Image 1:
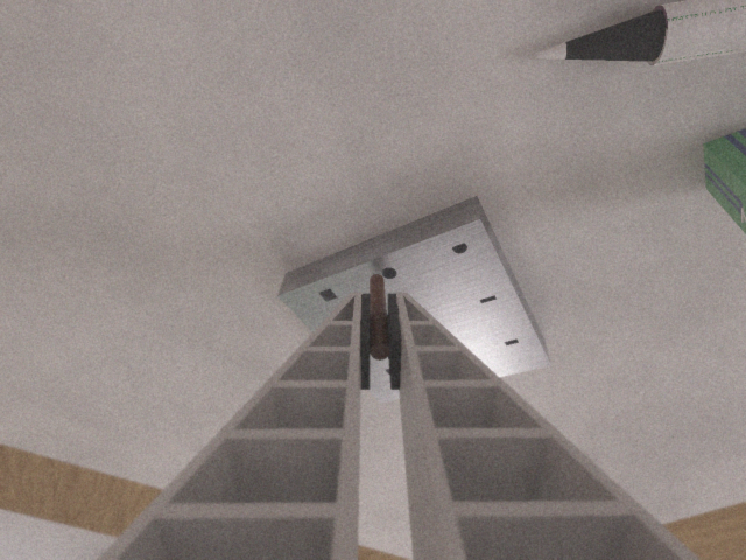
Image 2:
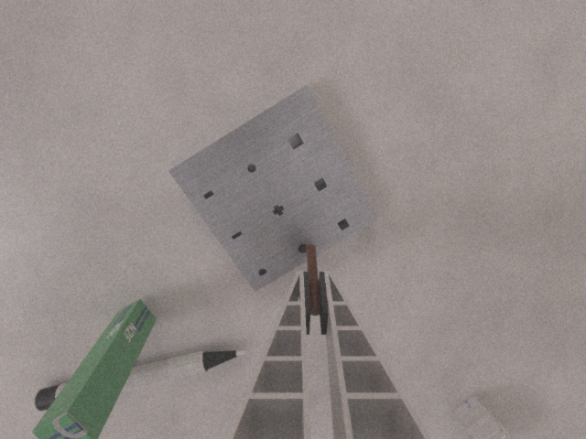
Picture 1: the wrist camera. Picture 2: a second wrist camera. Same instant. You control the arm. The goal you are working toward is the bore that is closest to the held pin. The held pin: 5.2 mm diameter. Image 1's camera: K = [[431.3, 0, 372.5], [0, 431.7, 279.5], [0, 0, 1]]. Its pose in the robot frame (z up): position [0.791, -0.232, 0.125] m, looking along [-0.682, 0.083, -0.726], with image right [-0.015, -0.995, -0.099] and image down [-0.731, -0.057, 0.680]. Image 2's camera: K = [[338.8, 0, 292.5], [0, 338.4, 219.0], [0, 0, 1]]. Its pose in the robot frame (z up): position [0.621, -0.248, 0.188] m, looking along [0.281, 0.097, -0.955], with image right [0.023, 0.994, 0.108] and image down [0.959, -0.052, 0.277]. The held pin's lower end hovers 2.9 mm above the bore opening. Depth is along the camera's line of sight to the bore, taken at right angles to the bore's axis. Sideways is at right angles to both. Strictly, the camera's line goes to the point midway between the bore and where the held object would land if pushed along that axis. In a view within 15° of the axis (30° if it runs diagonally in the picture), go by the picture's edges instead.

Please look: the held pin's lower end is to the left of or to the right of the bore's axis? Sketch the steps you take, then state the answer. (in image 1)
Leading end at (376, 280), bore at (389, 273)
Gap along the axis ≈ 2.9 mm
Pushed straight in, it lands at (377, 275)
Its miss has a component of 11.4 px left
Scale that way ≈ 2.84 px/mm
Offset = 11.4 / 2.84 = 4.0 mm
Answer: left
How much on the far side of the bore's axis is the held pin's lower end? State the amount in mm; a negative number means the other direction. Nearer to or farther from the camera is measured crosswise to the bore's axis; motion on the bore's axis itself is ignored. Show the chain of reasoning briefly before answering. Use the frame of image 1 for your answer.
Image 1: leading end at (376, 280), bore at (389, 273)
Image 2: leading end at (310, 247), bore at (302, 248)
Let g be the gap along the axis, d the offset away from image 1's camera, and s the offset to the right in image 1
s ≈ -4.0 mm
In image 1 it looks 3.1 mm out along the axis: 0.67 g + 0.74 d + 0.01 s = 3.1
In image 2 it looks 1.2 mm out along the axis: 0.38 g - 0.85 d - 0.37 s = 1.2
Solving: g = 2.9 mm, d = 1.6 mm
Answer: +1.6
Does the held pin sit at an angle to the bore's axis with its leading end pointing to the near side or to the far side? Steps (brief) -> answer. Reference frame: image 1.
Leading end at (376, 280)
30 mm back along its center line: (378, 324)
If it were straight, that would be at (367, 349)
The difference has a component of 21.8 px to the near side
At about 2.18 px/mm, that's 21.8 / 2.18 = 10.0 mm
Its back end leans asin(10.0 / 30) = 19° that way, so its leading end points to the far side
Answer: far side
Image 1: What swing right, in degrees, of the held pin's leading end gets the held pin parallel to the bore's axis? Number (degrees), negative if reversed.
+5
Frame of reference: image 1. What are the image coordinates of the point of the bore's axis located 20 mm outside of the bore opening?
(384, 315)
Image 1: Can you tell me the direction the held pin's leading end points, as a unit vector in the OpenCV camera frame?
[-0.01, -0.41, 0.91]
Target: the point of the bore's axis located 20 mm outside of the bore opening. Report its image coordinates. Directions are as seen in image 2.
(308, 263)
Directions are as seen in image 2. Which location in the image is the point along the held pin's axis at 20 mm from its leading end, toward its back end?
(312, 273)
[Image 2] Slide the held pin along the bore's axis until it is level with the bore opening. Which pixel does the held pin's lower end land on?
(310, 246)
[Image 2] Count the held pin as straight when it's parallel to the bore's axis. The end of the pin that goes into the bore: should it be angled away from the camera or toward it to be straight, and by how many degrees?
Away from the camera, 16°
